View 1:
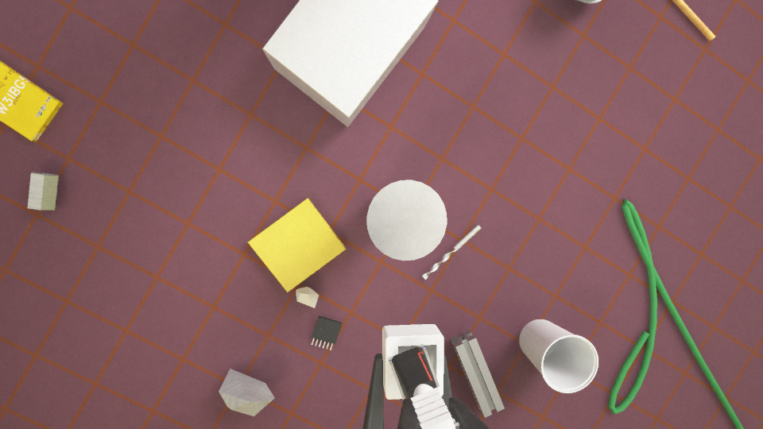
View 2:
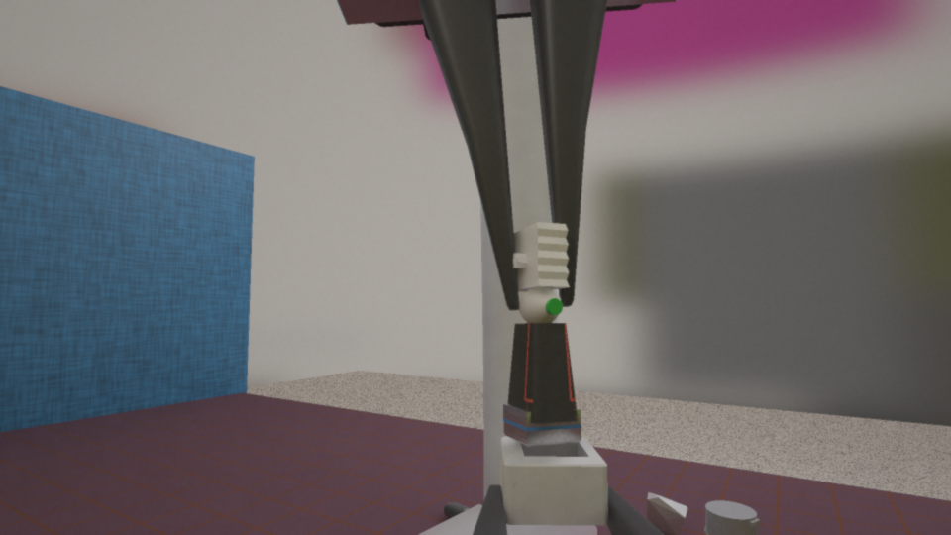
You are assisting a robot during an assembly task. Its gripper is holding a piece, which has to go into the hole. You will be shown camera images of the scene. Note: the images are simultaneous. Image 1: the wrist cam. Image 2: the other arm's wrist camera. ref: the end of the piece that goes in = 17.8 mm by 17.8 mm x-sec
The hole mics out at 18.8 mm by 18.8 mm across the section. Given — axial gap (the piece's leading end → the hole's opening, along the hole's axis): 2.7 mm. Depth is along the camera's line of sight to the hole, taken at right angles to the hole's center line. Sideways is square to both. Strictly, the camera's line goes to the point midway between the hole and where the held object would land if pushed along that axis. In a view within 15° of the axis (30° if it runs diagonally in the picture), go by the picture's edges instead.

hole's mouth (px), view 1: (417, 364)
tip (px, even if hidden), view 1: (411, 367)
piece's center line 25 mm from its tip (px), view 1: (421, 391)
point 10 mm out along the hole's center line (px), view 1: (421, 374)
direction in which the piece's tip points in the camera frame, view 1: [-0.10, -0.02, 1.00]
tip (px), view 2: (541, 438)
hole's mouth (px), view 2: (552, 447)
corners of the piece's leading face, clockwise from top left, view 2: (505, 435), (553, 432), (579, 442), (527, 446)
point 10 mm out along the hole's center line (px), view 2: (552, 414)
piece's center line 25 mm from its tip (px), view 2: (540, 356)
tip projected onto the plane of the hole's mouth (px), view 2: (541, 447)
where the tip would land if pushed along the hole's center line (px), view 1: (410, 364)
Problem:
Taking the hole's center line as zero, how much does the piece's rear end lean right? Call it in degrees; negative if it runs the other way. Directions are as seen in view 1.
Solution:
1.0
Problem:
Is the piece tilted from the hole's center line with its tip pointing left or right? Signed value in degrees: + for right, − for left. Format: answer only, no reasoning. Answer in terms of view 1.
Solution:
-1.0
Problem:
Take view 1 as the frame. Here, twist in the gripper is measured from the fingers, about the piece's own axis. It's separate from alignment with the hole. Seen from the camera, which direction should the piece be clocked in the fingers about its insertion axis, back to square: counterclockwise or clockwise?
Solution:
clockwise
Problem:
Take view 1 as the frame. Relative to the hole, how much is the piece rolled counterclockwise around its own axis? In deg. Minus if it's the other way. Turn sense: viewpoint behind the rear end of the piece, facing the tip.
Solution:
19.6
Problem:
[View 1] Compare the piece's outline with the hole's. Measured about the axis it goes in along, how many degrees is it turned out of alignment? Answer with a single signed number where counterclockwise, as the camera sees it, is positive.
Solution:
+19.6 degrees
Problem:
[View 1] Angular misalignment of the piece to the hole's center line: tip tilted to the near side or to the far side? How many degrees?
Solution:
2.4° to the far side
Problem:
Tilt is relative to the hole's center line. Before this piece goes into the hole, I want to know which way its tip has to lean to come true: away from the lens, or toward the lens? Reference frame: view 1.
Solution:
Toward the lens
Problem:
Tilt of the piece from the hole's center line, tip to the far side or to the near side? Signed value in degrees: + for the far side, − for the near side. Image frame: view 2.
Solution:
-2.6
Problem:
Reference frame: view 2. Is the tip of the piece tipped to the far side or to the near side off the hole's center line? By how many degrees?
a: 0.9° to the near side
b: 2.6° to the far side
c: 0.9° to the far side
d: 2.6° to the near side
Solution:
d
